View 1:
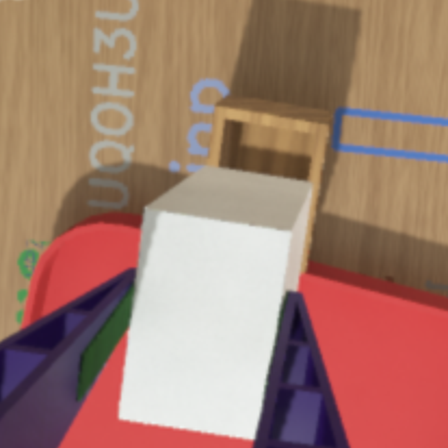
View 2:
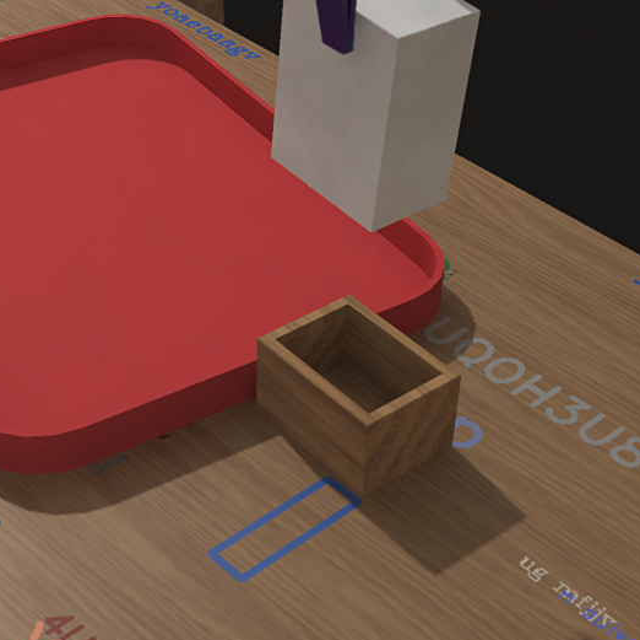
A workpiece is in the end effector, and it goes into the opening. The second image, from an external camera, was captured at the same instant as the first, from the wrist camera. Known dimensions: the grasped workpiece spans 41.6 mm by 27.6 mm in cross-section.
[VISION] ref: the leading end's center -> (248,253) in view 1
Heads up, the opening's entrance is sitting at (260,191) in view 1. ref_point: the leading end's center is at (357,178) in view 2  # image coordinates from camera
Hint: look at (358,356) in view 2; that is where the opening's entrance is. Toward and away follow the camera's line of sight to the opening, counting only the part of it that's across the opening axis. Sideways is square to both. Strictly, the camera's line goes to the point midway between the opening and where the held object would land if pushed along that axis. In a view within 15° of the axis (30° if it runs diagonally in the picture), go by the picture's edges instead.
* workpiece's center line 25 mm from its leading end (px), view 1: (231,280)
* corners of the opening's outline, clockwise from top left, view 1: (224,118), (315,133), (295,261), (207,246)
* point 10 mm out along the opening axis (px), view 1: (257,198)
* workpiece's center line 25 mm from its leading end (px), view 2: (368,98)
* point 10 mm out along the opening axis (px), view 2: (359,330)
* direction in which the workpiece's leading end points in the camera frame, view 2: [-0.11, 0.71, 0.69]
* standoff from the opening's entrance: 64.7 mm
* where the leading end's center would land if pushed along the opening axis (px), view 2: (347,362)
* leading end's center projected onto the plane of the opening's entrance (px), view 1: (274,193)
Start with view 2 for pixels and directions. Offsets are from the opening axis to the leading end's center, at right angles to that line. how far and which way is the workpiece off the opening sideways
3.3 mm left
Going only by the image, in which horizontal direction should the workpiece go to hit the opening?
Rightward
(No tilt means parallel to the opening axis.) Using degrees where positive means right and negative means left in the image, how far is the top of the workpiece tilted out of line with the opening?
4°
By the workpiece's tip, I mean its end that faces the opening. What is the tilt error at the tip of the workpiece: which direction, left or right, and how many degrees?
Left, 4°
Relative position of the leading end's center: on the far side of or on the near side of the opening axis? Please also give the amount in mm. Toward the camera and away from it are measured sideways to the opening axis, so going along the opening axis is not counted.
3.1 mm to the near side
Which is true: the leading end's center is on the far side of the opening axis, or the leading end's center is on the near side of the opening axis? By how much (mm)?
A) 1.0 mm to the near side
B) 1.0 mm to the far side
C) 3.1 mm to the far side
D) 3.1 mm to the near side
D
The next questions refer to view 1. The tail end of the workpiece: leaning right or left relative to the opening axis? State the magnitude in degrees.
2° left
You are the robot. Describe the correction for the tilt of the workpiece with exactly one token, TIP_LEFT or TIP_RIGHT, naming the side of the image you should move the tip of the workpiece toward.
TIP_LEFT
